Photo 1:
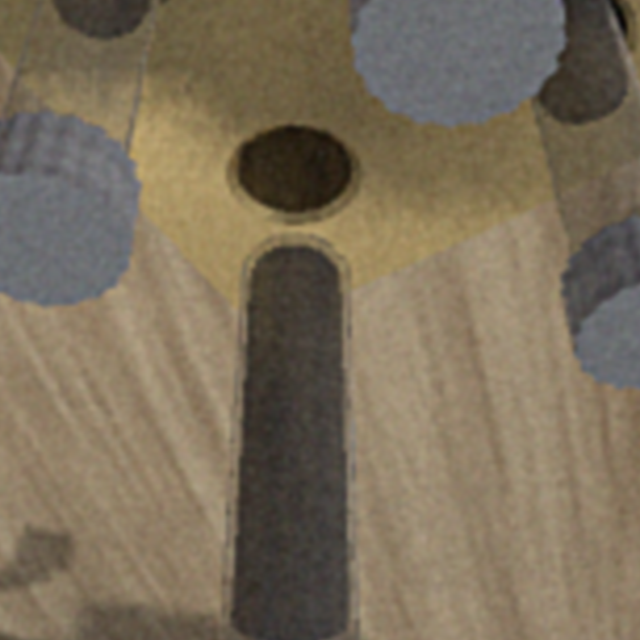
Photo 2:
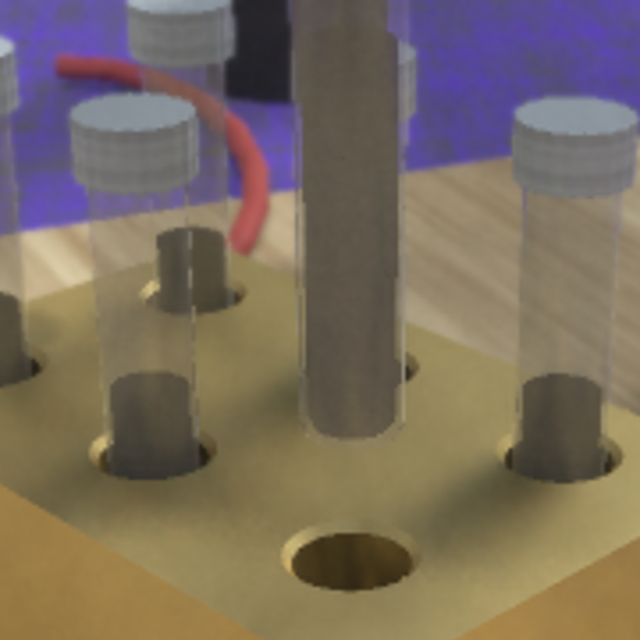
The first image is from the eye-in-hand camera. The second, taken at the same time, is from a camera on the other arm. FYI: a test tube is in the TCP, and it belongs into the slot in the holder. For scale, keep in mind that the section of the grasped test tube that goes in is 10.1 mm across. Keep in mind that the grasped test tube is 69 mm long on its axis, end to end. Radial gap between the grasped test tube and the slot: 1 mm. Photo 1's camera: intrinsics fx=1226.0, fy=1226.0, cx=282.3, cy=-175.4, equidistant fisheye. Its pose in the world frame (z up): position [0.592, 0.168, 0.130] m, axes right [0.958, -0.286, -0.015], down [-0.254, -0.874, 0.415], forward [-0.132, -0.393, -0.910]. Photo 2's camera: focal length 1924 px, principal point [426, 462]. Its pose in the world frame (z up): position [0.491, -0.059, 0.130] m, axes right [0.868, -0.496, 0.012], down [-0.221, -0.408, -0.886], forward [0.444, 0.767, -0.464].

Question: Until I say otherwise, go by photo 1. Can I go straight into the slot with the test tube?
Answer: Yes. It's lined up and straight, so guide it straight in.
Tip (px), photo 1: [295, 266]
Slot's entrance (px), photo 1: [294, 176]
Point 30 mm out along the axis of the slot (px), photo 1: [291, 403]
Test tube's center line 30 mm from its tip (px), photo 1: [291, 533]
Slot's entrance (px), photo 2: [351, 554]
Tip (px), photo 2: [352, 428]
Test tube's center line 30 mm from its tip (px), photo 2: [349, 127]
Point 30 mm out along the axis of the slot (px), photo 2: [349, 273]
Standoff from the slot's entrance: 13.7 mm
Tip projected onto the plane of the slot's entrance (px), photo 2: [353, 551]
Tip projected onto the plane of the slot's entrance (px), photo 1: [296, 173]
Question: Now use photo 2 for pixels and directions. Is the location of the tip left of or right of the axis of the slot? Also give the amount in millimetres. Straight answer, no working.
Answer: Right, 0.1 mm
